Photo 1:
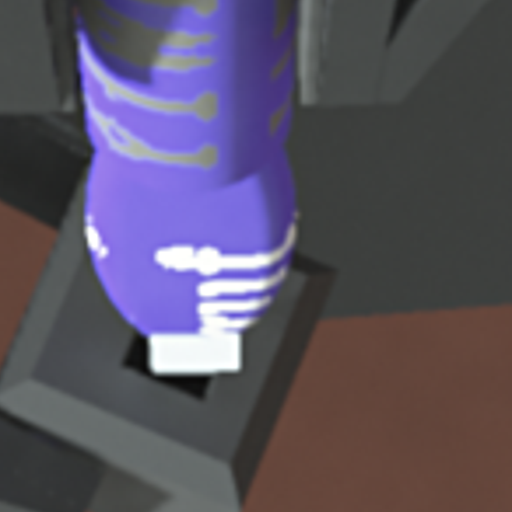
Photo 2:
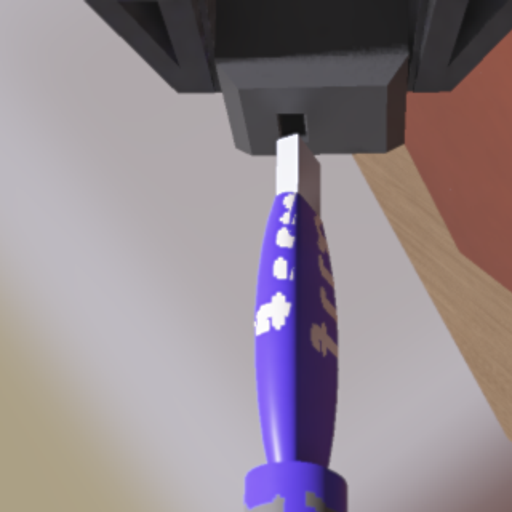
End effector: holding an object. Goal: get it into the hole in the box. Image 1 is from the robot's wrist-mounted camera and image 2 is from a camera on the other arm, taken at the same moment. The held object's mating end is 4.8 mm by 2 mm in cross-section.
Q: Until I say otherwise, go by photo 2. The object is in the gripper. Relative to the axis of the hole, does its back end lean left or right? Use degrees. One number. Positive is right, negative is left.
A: -0.5
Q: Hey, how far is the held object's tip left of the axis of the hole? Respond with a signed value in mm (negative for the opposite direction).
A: -0.6
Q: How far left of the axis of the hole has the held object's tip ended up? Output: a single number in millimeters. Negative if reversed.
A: -0.6
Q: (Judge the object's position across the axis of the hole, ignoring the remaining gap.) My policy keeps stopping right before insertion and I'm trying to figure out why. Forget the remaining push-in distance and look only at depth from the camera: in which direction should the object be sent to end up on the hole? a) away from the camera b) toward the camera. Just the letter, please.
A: b
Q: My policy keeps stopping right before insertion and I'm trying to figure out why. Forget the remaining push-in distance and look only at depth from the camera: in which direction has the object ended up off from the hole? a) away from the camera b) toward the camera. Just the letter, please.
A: a
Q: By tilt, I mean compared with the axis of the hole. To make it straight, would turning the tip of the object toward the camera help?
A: Yes
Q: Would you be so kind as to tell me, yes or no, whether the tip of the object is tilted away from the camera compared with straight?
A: Yes
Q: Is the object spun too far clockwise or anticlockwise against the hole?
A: anticlockwise
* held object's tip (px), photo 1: [195, 355]
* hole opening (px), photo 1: [171, 364]
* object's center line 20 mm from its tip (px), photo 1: [192, 218]
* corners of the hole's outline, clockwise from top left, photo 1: [138, 330], [218, 365], [204, 399], [124, 364]
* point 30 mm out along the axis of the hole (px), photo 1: [274, 197]
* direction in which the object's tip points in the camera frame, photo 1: [0.01, 0.22, 0.97]
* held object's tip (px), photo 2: [299, 151]
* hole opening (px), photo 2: [292, 128]
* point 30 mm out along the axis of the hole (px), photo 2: [292, 457]
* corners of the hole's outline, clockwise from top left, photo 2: [278, 114], [303, 114], [306, 141], [282, 141]
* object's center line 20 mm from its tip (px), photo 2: [297, 347]
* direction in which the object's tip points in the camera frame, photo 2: [-0.01, -0.89, 0.46]
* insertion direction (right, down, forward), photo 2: [-0.01, -0.96, 0.28]
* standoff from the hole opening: 1.8 mm
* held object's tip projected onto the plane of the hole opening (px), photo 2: [299, 133]
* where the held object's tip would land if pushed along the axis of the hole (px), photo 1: [190, 363]
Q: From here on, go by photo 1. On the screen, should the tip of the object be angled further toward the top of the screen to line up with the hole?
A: Yes
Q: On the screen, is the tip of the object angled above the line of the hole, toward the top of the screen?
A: No
